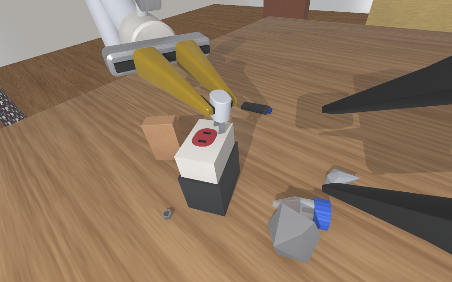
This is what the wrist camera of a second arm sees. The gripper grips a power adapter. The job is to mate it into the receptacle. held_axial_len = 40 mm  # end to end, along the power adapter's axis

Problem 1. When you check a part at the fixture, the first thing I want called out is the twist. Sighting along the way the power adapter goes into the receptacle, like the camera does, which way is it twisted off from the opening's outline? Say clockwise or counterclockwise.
counterclockwise
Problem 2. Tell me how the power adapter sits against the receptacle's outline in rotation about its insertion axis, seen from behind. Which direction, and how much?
Counterclockwise, 43 degrees
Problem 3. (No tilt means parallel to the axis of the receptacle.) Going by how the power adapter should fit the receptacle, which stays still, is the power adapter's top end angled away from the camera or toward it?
The top end is angled 4 degrees toward the camera.
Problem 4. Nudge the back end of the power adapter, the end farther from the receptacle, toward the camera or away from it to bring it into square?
Away from it
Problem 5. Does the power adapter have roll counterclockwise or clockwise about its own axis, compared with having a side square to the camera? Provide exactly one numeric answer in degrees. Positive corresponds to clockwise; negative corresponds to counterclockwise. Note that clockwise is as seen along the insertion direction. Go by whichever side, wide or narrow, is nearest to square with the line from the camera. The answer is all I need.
-25
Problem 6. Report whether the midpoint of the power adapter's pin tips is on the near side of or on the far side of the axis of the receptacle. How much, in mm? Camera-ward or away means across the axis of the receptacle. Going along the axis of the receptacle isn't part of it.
6.4 mm to the far side
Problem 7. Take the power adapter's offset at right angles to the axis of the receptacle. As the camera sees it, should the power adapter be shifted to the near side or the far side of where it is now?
the near side
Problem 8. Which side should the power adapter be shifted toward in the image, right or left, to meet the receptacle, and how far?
Left, 15.6 mm
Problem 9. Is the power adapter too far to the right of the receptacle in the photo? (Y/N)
Y
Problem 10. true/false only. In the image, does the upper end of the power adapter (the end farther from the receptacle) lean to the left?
false
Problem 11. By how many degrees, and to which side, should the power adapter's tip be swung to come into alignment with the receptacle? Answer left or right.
8 degrees, right
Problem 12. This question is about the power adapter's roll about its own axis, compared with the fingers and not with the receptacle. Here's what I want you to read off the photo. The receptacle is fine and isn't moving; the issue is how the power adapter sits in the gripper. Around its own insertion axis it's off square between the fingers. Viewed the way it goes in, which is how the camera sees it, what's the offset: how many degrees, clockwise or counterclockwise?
10 degrees clockwise
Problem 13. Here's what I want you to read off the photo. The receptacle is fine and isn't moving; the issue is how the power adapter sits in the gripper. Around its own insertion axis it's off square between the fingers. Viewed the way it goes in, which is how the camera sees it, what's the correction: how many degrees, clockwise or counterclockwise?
10 degrees counterclockwise
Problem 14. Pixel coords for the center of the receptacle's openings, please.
(204, 136)
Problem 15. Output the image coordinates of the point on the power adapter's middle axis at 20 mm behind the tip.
(219, 113)
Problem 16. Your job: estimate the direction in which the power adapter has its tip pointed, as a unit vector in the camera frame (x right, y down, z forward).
[-0.05, 0.71, 0.70]
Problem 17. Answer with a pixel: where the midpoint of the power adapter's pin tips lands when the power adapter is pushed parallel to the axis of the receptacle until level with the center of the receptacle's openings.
(219, 130)
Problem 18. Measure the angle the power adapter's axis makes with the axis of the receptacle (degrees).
8
